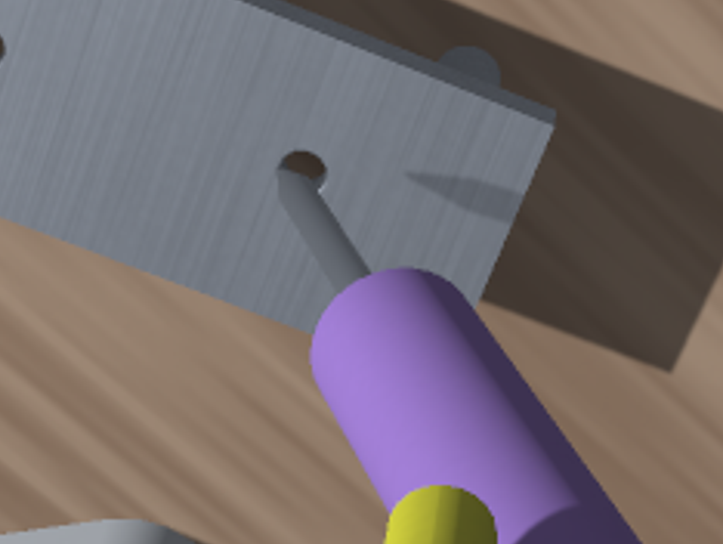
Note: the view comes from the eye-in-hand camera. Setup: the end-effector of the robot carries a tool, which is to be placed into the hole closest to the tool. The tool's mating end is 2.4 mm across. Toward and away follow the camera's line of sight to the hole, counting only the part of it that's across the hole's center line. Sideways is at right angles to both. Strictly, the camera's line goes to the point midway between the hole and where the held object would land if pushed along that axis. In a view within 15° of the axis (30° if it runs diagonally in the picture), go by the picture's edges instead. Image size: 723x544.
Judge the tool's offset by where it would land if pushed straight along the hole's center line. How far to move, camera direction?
3.0 mm away from the camera.
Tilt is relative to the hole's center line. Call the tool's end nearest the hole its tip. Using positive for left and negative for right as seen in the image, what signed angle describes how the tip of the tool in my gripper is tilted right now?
20°
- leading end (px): (282, 170)
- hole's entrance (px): (302, 173)
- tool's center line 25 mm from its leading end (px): (383, 329)
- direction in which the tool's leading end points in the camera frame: [-0.35, -0.45, 0.82]
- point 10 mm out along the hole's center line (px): (284, 229)
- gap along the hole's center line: 0.0079 m
